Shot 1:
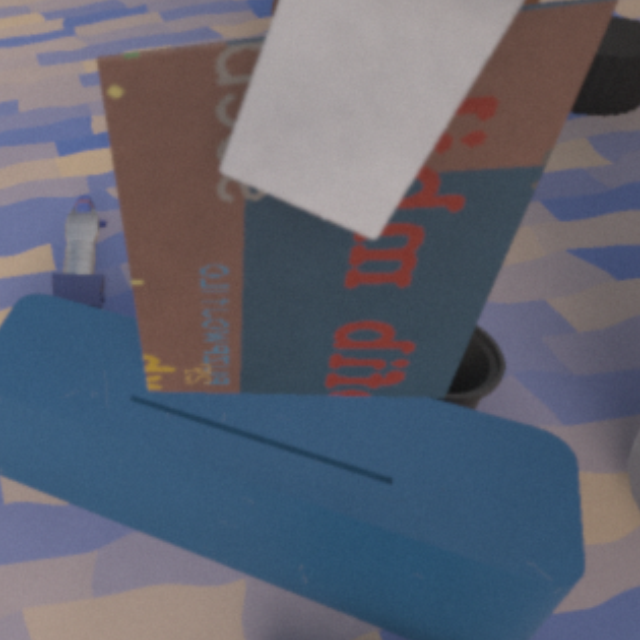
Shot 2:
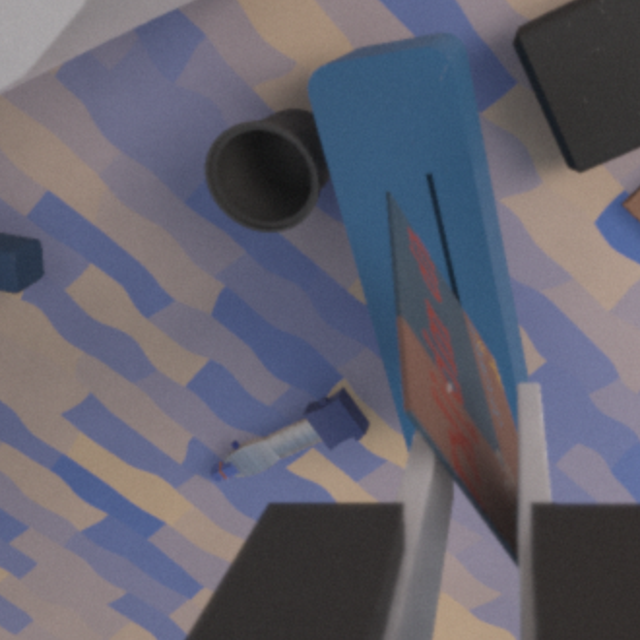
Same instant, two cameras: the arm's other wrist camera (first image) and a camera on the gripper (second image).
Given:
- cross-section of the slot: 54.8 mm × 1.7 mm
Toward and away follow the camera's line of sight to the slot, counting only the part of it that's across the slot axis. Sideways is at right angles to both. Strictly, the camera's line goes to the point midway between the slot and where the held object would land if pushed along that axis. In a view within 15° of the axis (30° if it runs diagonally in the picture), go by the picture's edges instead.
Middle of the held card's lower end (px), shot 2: (443, 281)
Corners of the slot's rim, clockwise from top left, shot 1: (135, 396), (389, 477), (388, 483), (132, 401)
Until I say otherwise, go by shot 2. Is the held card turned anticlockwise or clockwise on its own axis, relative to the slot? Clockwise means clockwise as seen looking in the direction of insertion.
Anticlockwise
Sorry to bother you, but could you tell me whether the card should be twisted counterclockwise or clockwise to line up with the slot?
Clockwise
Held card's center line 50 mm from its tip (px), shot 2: (470, 397)
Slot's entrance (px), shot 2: (449, 268)
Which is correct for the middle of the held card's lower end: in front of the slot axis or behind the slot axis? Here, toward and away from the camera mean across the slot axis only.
In front
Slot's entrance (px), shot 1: (252, 436)
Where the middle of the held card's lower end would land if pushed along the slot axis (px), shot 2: (452, 251)
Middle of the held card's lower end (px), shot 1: (287, 392)
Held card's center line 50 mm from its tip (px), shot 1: (307, 231)
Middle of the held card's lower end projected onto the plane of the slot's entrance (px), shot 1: (273, 449)
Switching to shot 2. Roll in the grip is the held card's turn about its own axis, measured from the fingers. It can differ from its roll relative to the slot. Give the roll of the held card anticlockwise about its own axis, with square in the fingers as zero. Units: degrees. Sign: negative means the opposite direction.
26
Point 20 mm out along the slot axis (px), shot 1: (264, 376)
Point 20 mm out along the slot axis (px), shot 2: (440, 300)
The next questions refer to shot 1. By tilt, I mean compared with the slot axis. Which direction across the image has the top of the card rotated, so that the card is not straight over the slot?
Left
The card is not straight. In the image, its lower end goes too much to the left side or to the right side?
right
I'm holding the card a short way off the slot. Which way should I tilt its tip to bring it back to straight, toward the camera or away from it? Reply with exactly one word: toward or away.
toward
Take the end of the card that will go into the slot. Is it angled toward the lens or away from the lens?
Away from the lens
